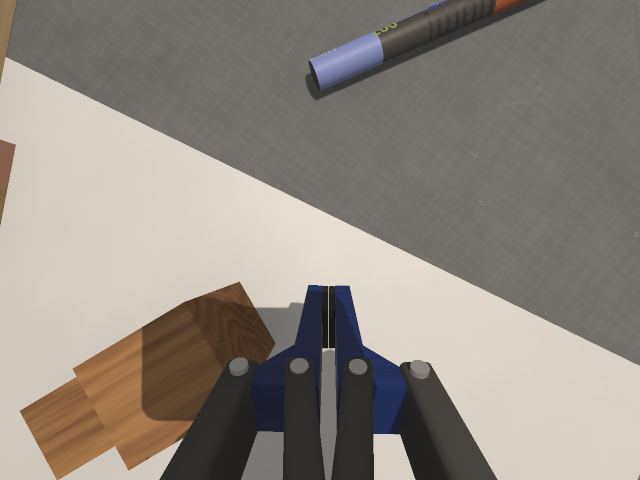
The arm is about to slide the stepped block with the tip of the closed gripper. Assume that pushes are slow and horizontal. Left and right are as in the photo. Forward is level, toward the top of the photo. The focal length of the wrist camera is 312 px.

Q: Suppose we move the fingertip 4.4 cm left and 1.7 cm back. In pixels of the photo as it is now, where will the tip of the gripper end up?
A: (212, 349)

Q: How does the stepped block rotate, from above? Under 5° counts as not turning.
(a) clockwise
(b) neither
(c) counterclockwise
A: b
